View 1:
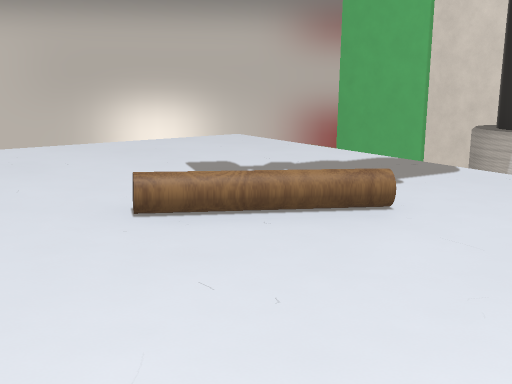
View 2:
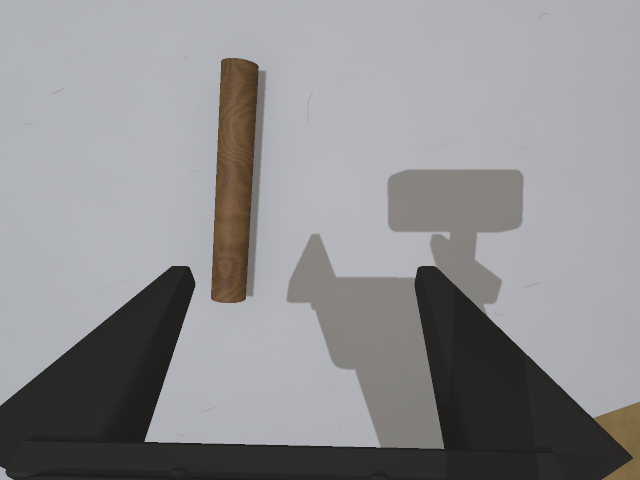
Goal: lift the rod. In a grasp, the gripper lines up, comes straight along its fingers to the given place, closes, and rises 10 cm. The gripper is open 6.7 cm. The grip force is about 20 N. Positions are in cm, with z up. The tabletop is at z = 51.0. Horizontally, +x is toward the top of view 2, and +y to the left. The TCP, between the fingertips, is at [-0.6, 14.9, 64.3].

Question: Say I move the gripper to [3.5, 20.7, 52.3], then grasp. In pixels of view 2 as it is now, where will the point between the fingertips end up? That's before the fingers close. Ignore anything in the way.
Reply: [225, 167]

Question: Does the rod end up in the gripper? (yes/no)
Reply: yes

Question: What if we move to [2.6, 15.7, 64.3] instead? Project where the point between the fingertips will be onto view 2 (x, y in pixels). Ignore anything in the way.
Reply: [273, 168]

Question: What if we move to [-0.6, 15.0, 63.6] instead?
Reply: [301, 271]
